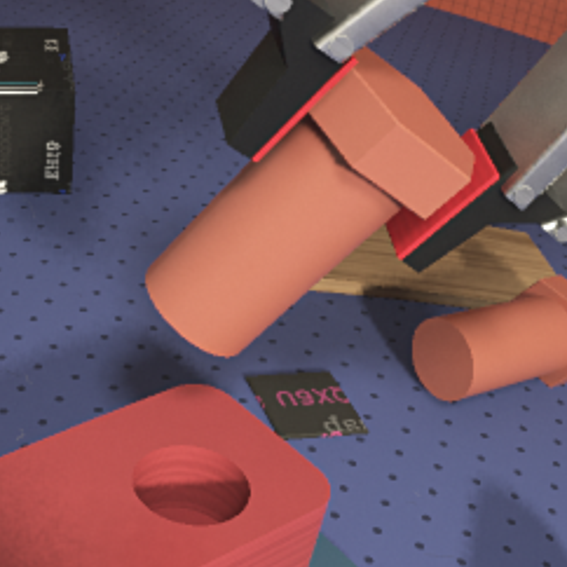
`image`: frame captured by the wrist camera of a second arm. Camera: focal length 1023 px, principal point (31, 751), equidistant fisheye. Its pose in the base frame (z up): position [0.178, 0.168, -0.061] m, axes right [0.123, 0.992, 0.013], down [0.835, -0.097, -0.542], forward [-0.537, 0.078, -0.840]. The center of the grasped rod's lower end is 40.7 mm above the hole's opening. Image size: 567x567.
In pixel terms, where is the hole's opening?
(191, 484)

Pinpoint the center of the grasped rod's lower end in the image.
(196, 307)

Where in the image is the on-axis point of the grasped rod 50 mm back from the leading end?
(339, 170)

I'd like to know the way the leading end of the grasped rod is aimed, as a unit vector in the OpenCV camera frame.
[-0.52, 0.35, 0.78]

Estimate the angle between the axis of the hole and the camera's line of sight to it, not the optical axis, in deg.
49°

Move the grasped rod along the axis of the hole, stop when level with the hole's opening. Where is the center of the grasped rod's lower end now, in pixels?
(177, 437)

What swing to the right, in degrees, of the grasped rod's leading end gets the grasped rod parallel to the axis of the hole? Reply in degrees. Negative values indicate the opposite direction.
31

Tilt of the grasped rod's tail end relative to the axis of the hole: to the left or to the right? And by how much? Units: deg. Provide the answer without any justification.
Right, 31°

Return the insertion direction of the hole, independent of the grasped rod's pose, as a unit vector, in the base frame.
[0.00, 0.00, -1.00]

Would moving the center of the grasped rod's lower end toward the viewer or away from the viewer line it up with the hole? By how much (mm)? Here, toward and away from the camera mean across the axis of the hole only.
Toward, 18 mm

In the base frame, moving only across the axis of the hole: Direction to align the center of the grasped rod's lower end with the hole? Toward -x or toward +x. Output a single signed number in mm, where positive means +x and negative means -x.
18

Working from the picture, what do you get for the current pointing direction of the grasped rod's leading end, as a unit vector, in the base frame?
[-0.19, -0.48, -0.85]

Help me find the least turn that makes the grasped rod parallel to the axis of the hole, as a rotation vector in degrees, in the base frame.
[29, -11, 0]

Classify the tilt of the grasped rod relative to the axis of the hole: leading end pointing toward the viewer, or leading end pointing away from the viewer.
Away
